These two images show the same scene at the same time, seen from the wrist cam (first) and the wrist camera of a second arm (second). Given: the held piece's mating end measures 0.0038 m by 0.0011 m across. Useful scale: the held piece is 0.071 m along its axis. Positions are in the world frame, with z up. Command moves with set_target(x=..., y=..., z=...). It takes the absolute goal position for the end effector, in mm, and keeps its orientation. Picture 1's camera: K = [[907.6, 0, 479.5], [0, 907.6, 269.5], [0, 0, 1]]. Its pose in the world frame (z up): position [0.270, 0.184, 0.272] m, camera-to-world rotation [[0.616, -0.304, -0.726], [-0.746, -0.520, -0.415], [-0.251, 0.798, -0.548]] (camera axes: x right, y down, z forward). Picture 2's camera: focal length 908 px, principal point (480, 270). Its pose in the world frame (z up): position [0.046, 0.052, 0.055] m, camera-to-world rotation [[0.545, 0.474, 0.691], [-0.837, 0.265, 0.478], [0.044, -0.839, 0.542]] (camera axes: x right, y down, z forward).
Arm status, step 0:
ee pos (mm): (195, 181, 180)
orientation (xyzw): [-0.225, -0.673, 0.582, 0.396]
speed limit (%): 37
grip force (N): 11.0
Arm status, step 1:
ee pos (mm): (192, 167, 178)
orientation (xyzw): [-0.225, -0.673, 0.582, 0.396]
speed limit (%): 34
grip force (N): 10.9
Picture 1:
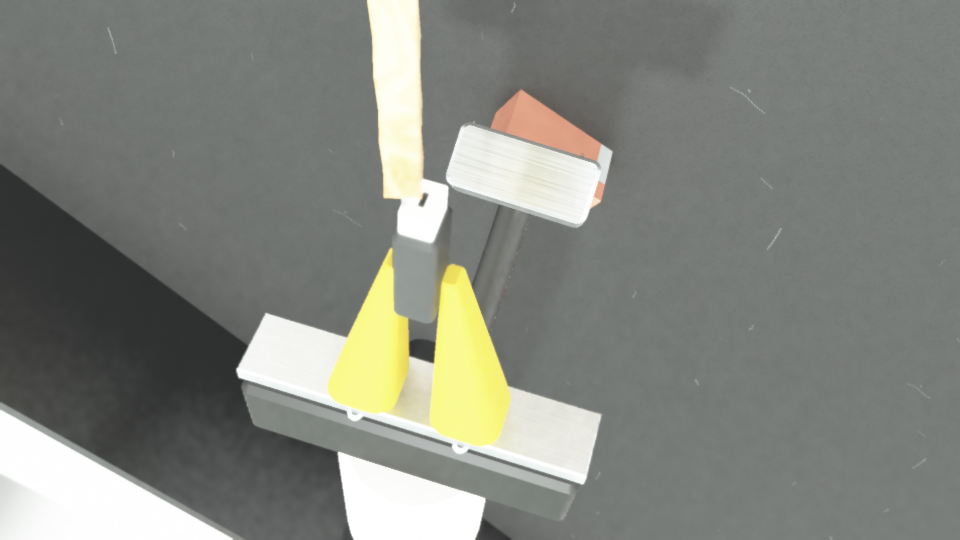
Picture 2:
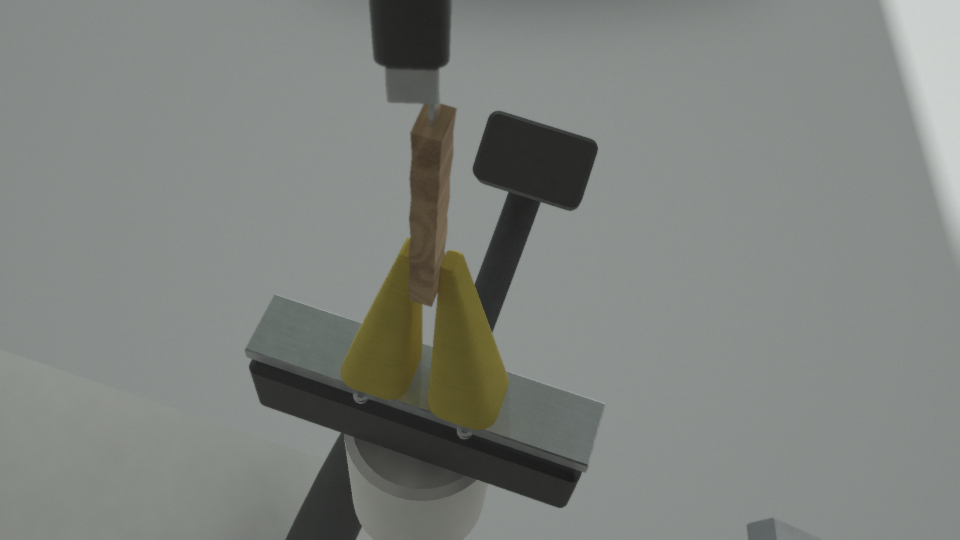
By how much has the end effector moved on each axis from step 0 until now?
(-3, -14, -2)
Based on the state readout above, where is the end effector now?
(192, 167, 178)
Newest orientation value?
[-0.225, -0.673, 0.582, 0.396]
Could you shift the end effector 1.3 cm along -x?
set_target(x=179, y=167, z=178)
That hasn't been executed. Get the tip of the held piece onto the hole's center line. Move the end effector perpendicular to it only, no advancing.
set_target(x=191, y=168, z=159)
